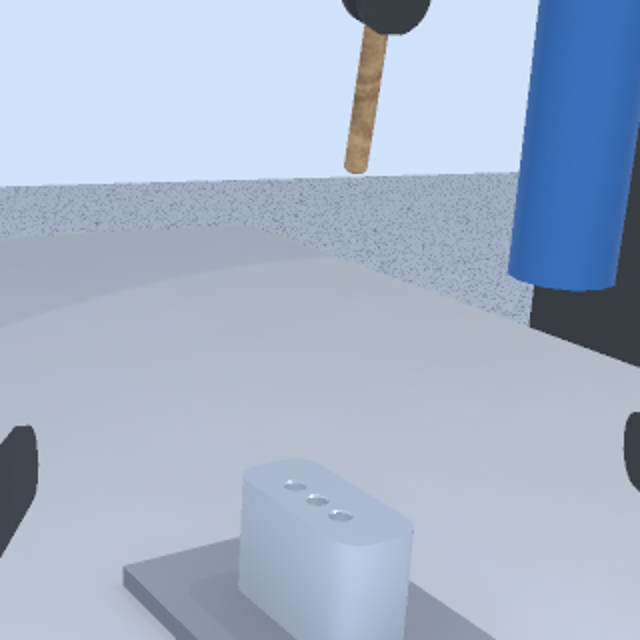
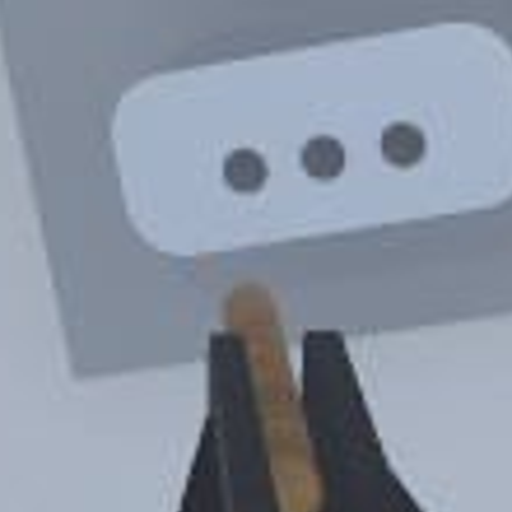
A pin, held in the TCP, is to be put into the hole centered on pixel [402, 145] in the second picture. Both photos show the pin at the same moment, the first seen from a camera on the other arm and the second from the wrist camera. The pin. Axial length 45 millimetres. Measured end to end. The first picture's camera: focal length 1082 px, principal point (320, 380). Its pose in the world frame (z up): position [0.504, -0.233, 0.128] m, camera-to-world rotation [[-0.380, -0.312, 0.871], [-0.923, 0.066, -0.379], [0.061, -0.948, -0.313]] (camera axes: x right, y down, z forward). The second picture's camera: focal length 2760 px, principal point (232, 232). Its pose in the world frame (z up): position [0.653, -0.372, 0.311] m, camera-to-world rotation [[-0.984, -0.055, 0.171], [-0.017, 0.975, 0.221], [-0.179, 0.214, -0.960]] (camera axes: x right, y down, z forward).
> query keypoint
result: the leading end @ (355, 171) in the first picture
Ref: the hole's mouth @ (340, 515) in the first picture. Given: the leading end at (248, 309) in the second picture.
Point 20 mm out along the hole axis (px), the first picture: (347, 424)
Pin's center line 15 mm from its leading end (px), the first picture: (367, 92)
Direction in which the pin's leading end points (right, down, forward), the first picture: [-0.13, 0.85, 0.51]
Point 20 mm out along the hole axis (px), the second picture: (377, 183)
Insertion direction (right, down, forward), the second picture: [0.18, -0.21, 0.96]
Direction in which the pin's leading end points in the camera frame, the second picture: [-0.05, -0.24, 0.97]
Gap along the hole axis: 69.2 mm
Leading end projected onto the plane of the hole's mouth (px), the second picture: (364, 148)
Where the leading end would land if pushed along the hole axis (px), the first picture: (331, 508)
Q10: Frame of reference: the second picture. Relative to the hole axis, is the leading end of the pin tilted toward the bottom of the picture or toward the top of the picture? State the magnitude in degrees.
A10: 1.4° up
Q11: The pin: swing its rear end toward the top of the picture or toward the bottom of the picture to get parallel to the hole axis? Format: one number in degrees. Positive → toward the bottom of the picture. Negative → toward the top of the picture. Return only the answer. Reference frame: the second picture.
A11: -1.4
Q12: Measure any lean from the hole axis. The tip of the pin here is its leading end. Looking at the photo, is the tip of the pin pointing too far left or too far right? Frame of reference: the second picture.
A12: It's pointing too far left.
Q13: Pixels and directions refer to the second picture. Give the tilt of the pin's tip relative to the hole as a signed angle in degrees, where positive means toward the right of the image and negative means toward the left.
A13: -13.3°
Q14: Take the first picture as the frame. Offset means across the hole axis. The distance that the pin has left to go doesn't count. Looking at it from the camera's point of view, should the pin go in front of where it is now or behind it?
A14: front
